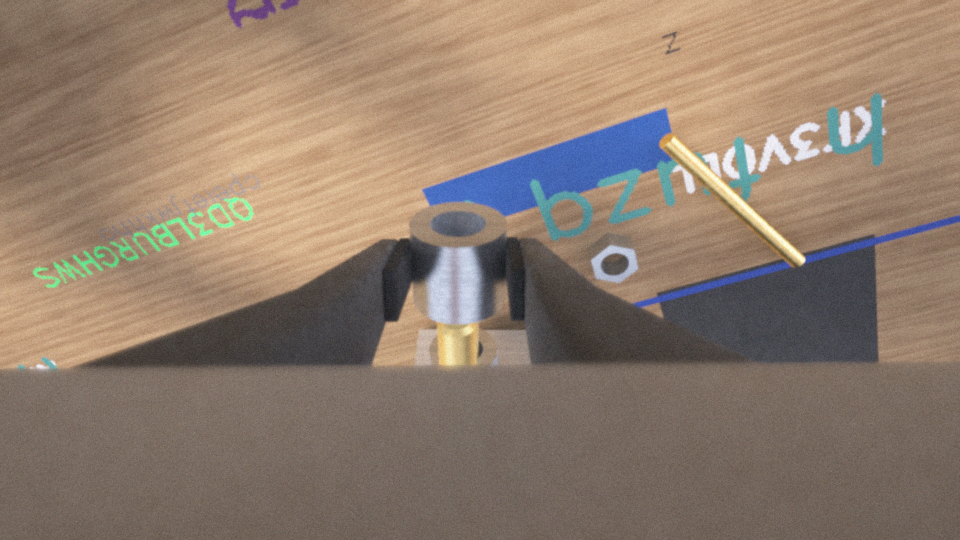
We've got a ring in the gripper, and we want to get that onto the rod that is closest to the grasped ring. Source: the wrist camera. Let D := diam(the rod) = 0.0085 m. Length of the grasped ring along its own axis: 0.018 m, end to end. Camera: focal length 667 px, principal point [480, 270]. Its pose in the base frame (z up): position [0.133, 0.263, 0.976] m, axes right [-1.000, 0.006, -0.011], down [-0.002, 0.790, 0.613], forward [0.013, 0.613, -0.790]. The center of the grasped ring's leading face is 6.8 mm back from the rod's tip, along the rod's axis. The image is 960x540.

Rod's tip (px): [456, 320]
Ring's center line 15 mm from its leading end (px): [458, 234]
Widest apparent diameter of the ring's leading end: 91 px
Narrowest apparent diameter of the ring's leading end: 51 px
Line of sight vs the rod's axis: 48°
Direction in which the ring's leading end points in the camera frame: [0.00, 0.85, 0.53]
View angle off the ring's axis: 56°
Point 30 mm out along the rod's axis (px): [451, 201]
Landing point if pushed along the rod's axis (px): [460, 322]
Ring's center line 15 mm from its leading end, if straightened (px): [457, 239]

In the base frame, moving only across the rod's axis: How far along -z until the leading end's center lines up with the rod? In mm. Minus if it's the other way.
0.7

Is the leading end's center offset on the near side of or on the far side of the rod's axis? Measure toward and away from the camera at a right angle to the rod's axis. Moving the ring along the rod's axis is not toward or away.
Near side

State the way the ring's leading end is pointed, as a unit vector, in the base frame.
[0.01, 0.99, 0.11]

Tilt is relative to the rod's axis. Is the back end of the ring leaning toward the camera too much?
No

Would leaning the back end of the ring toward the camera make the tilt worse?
No

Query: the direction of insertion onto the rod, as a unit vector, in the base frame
[0.00, 1.00, 0.00]

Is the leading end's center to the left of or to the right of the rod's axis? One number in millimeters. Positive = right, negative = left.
0.8

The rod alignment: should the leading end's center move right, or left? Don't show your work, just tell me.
Left
